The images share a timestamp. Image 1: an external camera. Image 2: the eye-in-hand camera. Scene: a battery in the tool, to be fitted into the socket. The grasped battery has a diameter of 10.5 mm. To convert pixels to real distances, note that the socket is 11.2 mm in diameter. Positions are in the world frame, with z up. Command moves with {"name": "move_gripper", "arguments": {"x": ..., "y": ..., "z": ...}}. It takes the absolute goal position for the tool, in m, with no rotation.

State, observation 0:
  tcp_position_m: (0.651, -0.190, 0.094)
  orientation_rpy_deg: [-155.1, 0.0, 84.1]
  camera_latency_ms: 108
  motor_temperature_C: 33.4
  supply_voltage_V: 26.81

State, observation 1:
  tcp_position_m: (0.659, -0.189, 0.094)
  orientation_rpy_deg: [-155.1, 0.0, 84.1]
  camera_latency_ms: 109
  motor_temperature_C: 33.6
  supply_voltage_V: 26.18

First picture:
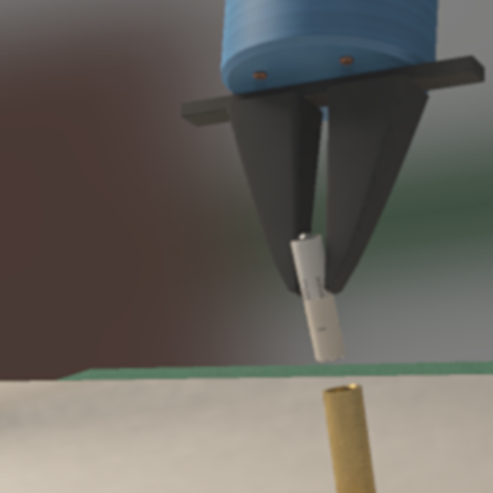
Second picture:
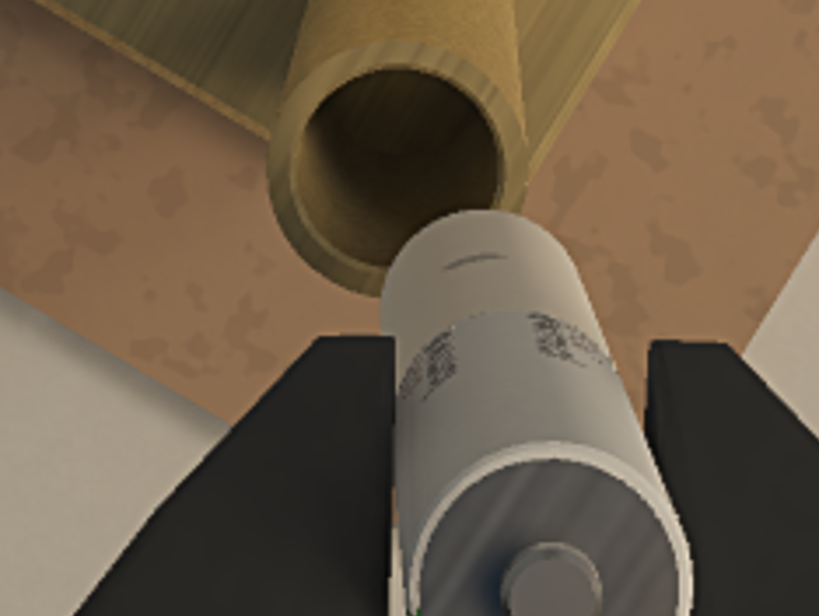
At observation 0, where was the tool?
(0.651, -0.190, 0.094)

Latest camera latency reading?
109 ms

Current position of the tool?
(0.659, -0.189, 0.094)
